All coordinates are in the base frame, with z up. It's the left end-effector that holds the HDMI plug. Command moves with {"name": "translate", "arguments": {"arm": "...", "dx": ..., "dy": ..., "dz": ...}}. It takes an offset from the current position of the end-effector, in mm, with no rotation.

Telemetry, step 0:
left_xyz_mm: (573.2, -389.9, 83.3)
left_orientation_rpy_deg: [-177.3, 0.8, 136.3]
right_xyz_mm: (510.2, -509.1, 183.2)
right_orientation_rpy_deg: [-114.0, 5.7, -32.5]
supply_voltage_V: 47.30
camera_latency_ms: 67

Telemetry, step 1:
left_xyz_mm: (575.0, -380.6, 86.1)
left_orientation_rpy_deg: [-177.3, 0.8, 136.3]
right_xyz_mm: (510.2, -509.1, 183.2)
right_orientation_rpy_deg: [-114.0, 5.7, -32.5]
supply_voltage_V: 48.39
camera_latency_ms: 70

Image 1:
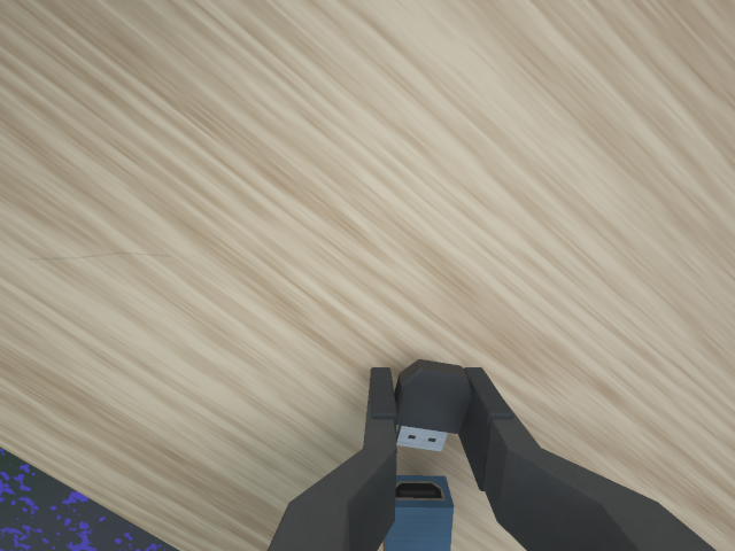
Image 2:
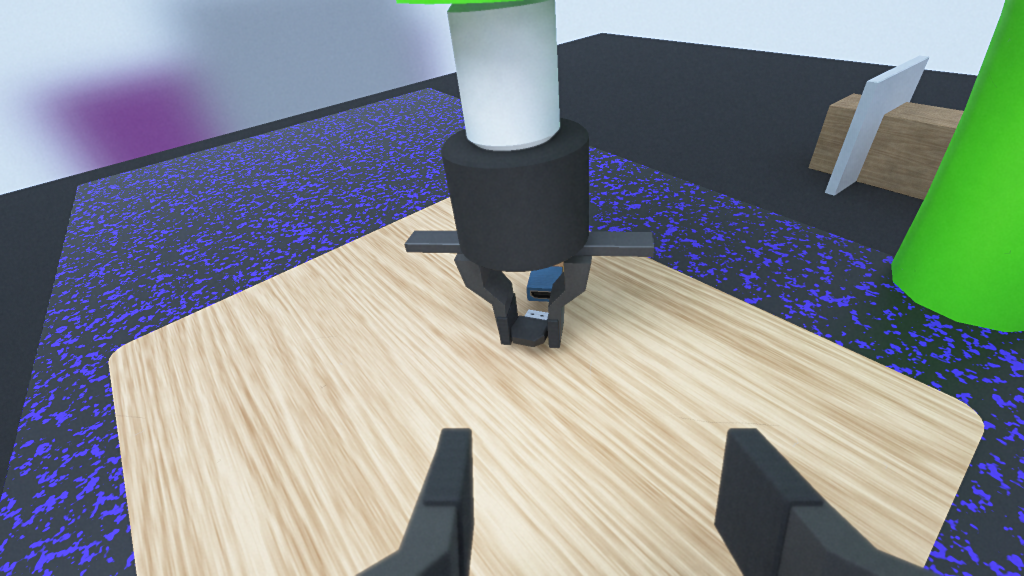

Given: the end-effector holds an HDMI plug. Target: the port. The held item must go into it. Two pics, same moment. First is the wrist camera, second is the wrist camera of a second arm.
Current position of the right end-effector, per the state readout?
(510.2, -509.1, 183.2)
